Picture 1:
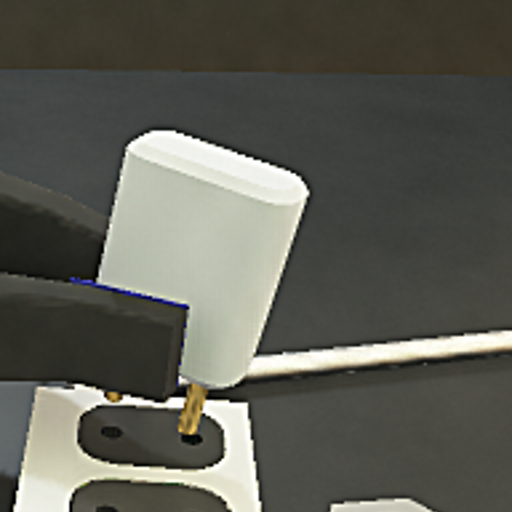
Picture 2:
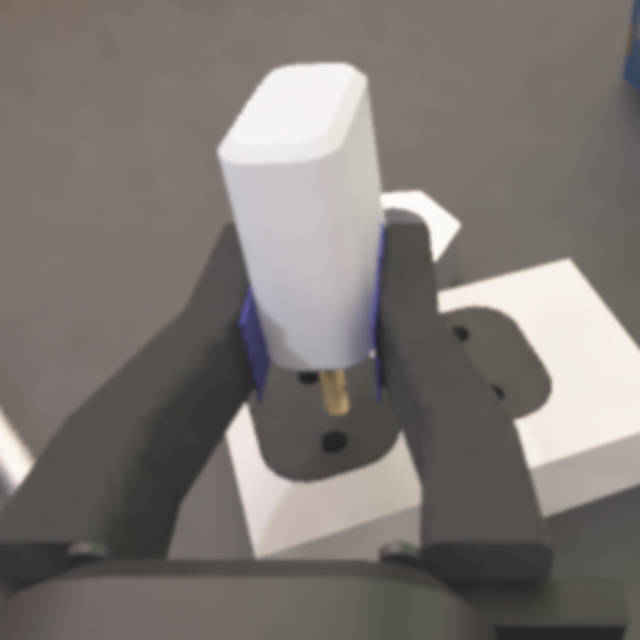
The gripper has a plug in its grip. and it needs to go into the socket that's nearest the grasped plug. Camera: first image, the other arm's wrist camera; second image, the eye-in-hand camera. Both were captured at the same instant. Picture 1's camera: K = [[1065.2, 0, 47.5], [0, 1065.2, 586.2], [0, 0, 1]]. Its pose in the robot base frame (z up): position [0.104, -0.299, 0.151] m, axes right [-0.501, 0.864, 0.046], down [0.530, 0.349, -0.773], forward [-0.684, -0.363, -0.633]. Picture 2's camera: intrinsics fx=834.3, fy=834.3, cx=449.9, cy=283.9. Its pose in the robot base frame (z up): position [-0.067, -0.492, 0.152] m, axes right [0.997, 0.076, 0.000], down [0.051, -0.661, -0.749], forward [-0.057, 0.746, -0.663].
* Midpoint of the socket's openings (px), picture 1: [151, 435]
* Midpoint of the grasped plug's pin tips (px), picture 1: [149, 414]
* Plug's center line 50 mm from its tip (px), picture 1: [209, 199]
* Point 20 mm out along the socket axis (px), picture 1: [160, 359]
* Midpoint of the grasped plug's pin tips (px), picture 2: [346, 375]
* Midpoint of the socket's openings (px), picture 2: [321, 407]
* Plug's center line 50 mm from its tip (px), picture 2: [304, 145]
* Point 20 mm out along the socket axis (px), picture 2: [310, 338]
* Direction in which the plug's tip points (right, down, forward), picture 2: [0.07, 0.82, 0.57]
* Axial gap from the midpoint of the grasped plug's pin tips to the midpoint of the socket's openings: 8.7 mm
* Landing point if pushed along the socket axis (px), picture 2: [350, 404]
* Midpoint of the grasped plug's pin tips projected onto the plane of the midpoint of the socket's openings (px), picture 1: [145, 447]

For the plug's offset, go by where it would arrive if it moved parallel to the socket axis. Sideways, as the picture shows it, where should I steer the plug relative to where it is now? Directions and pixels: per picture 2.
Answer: Further left

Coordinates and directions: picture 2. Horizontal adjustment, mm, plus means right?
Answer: -5.8 mm

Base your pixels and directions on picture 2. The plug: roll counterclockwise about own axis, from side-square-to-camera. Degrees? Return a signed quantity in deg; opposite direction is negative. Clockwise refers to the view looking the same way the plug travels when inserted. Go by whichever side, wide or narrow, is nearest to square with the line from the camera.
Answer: -16

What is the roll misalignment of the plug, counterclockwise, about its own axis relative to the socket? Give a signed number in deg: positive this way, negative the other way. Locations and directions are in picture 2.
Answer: -25

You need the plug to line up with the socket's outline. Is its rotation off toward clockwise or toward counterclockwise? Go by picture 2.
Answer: It's off toward clockwise.

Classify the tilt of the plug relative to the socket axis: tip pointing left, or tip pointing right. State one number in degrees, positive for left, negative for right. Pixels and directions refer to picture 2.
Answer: -2

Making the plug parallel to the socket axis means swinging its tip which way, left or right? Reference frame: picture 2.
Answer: Left

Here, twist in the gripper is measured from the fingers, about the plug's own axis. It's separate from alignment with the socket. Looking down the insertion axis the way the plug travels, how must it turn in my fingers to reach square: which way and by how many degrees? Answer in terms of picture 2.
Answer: Counterclockwise, 4 degrees

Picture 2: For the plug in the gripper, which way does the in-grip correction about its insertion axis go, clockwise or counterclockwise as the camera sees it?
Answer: counterclockwise

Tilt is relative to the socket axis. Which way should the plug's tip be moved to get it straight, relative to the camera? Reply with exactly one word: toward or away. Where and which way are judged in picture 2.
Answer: away

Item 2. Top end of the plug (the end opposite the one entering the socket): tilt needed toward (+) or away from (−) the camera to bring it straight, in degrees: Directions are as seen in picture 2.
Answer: 8°
